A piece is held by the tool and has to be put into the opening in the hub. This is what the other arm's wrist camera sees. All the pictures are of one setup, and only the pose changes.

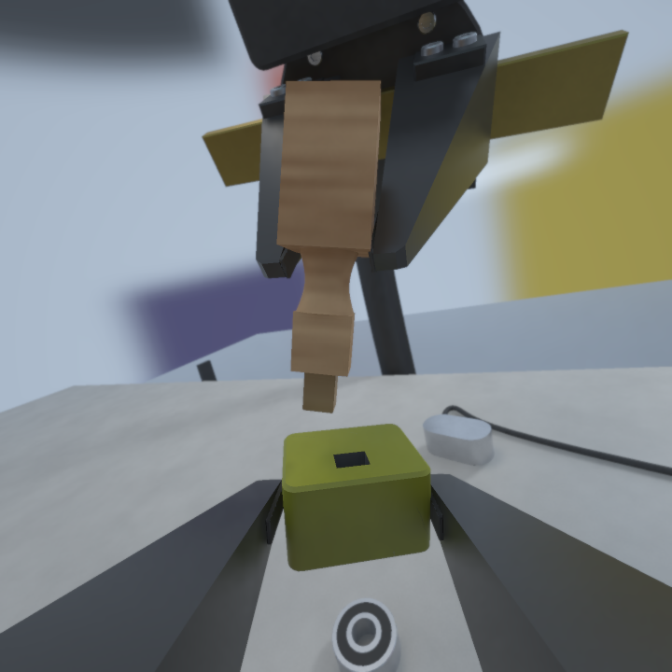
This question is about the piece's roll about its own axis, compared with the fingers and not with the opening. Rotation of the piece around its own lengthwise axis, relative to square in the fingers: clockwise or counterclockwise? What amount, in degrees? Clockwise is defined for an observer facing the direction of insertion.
counterclockwise, 10°

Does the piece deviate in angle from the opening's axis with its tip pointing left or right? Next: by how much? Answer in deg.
left, 6°

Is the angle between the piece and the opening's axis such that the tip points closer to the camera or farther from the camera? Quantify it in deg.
0°

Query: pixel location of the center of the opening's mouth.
[351, 459]

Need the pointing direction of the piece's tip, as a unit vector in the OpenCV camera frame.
[-0.07, 0.98, 0.16]

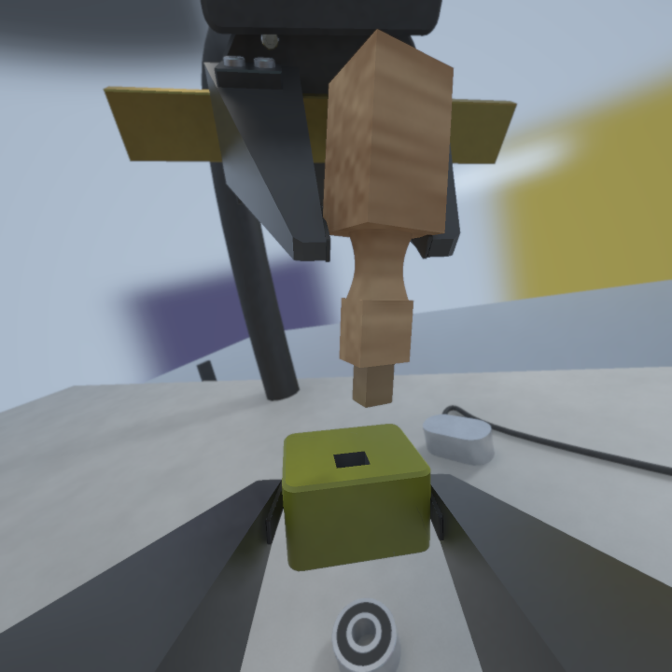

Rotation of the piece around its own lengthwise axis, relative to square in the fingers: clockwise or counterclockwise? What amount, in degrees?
counterclockwise, 21°

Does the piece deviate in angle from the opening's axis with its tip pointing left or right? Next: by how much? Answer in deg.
left, 4°

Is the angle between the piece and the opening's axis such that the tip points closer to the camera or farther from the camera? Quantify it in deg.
closer, 1°

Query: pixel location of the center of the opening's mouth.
[351, 459]

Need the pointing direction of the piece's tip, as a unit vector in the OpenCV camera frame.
[-0.03, 0.99, 0.16]

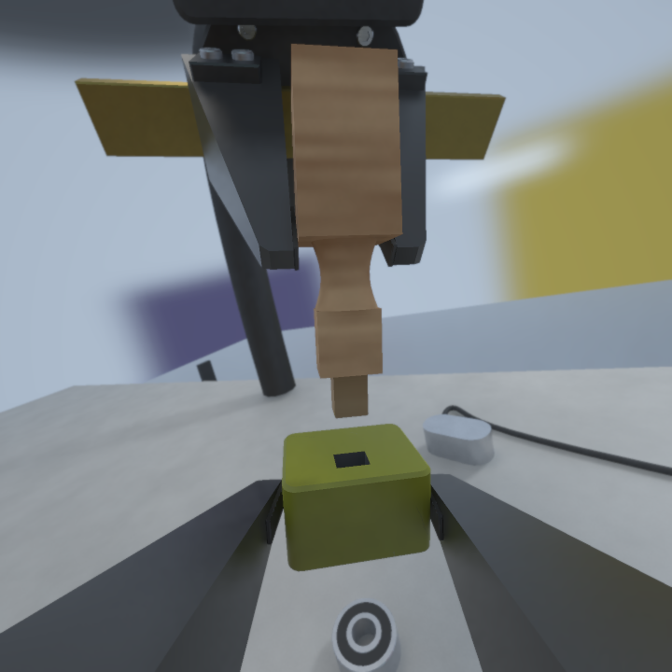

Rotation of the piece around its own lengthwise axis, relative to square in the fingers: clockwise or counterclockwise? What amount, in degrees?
0°

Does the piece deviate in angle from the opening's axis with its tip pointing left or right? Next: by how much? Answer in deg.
0°

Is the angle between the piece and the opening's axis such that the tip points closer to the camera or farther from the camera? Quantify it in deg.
0°

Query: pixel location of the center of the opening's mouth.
[351, 459]

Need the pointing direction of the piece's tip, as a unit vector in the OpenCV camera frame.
[0.04, 0.98, 0.17]

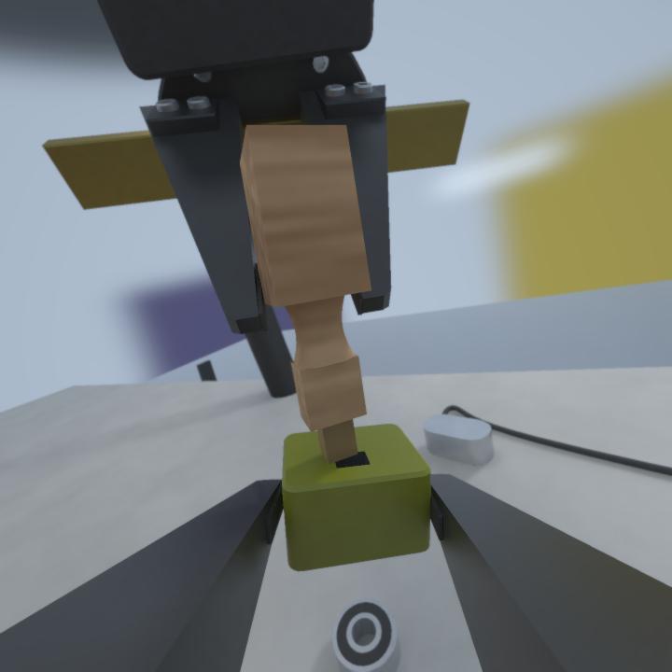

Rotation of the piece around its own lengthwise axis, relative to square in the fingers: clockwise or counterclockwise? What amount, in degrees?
counterclockwise, 12°

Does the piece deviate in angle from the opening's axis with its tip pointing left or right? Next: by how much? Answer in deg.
right, 6°

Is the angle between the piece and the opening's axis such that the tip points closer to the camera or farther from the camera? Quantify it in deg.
farther, 2°

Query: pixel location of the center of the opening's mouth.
[351, 459]

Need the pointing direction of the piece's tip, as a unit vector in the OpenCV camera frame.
[0.15, 0.97, 0.20]

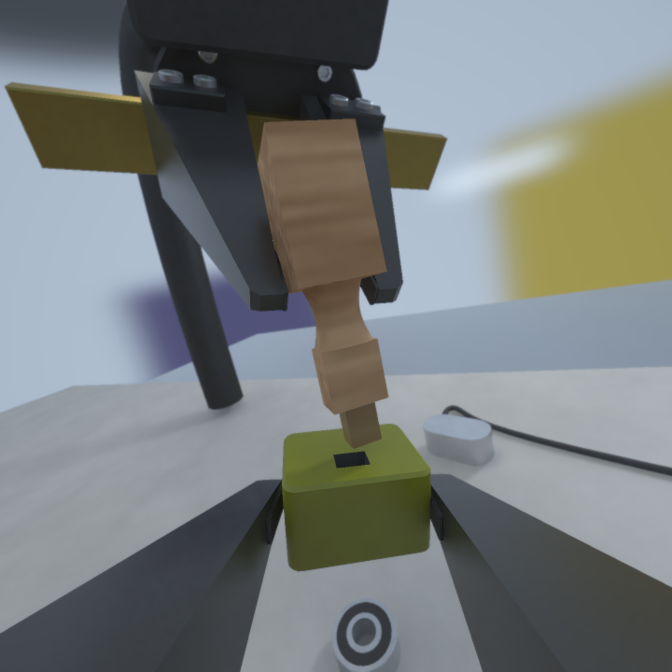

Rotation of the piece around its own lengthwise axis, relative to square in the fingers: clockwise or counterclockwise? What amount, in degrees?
0°

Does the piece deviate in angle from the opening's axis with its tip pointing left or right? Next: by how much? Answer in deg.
right, 9°

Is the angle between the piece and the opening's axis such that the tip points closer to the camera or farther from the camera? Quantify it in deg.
closer, 2°

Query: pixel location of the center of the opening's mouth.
[351, 459]

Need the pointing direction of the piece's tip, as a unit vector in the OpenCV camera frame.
[0.20, 0.97, 0.12]

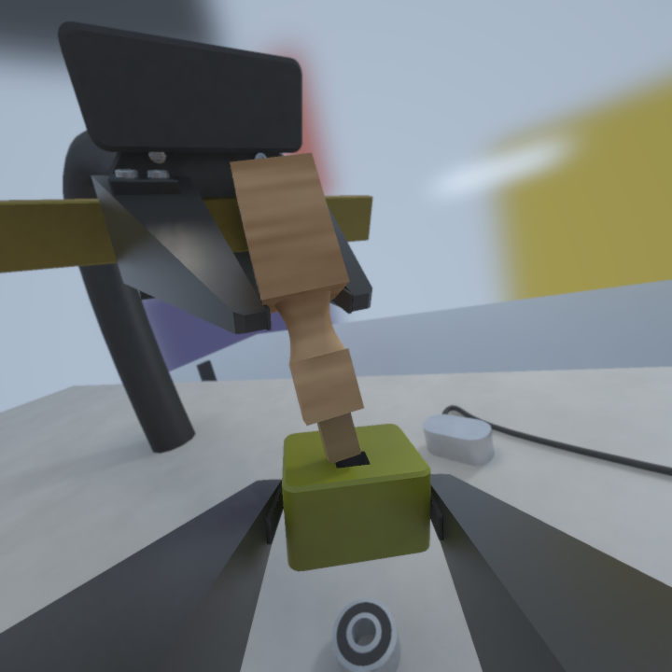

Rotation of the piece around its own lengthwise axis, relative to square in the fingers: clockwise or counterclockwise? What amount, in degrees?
clockwise, 13°

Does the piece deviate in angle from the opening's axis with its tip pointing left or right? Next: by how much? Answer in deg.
right, 13°

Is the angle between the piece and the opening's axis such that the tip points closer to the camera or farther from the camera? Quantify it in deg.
closer, 13°

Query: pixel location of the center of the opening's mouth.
[351, 459]

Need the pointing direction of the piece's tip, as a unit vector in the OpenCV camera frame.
[0.25, 0.97, -0.05]

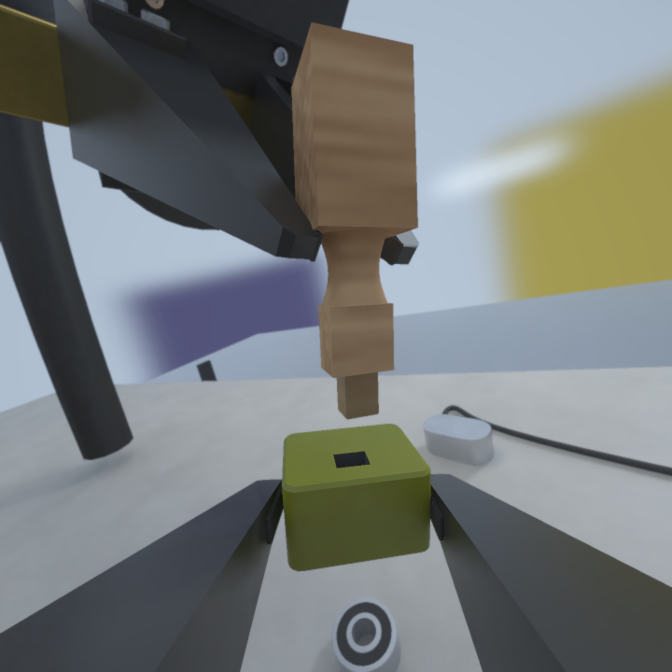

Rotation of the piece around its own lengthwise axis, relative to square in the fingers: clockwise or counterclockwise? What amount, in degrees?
clockwise, 19°

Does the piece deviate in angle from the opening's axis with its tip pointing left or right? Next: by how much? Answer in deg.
0°

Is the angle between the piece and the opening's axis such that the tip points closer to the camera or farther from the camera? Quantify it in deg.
closer, 1°

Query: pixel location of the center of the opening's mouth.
[351, 459]

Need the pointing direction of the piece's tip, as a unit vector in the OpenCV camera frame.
[0.04, 0.99, 0.15]

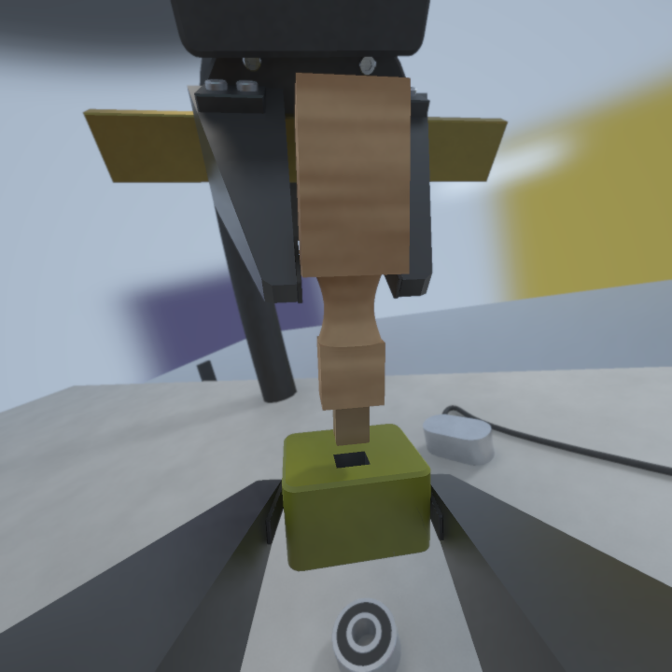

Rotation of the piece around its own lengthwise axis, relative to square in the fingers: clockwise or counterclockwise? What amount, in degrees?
0°

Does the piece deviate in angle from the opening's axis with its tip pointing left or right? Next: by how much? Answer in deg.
left, 1°

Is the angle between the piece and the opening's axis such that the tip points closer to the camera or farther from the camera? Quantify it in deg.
farther, 5°

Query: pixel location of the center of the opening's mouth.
[351, 459]

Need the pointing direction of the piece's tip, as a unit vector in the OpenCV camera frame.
[0.03, 0.97, 0.25]
